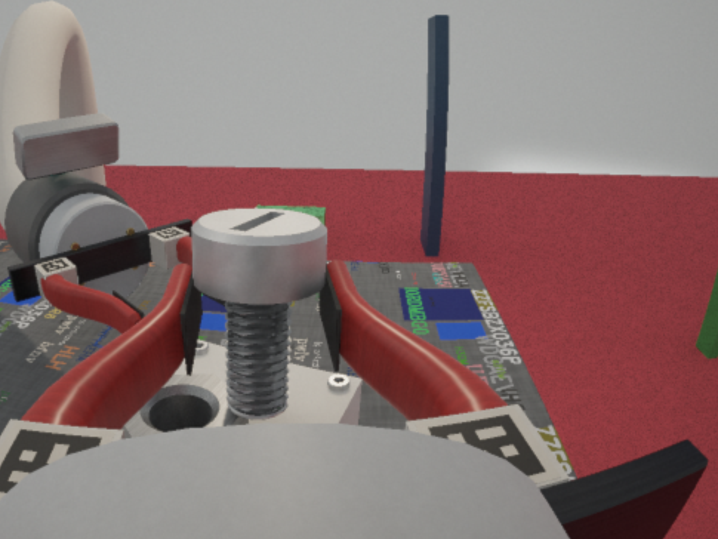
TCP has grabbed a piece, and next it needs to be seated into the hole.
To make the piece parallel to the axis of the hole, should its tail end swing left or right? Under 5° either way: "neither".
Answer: neither

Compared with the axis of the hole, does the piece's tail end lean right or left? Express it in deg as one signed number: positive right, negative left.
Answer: 2.9

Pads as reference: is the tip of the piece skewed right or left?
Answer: Left

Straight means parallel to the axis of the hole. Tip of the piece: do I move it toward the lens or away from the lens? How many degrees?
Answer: Away from the lens, 5.0°

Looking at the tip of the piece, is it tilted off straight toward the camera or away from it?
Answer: Toward

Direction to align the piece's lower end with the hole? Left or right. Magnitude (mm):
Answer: Left, 19.9 mm

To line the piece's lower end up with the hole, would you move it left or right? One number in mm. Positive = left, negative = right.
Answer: 19.9

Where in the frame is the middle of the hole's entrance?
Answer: x=179, y=407

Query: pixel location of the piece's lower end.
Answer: x=257, y=404

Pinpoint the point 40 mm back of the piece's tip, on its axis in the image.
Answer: x=259, y=255

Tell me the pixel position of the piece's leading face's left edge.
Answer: x=228, y=405

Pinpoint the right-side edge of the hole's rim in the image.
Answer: x=211, y=405

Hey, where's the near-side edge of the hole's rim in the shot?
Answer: x=179, y=428

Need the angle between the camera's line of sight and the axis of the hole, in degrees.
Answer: 51.4°

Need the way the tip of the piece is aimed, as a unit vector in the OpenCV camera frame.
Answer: [-0.02, 0.99, 0.14]

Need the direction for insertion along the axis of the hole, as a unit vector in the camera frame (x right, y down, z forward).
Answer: [0.01, 0.97, 0.23]

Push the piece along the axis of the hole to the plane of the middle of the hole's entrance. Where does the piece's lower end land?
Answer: x=257, y=406
